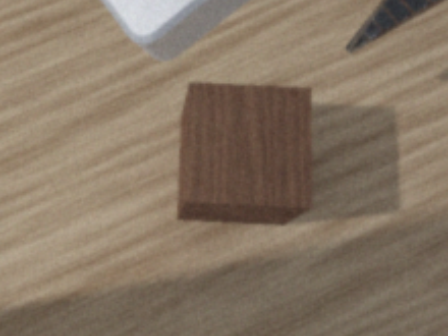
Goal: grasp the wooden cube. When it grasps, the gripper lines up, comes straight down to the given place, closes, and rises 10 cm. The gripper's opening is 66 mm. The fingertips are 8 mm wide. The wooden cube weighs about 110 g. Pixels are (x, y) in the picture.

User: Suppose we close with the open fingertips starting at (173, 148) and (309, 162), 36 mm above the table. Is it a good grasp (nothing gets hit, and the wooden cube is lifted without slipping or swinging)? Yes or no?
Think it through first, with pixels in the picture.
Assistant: Way in: clear.
The fingers overlap it by 20 mm from their tips.
Width at the pads: 56 mm
Once gripped, the pads press on it head-on.
Weight: about 110 g
Center of mass: (239, 158), 2 mm horizontally from the middle of where it's gripped
The pads can hold that.
Answer: Yes
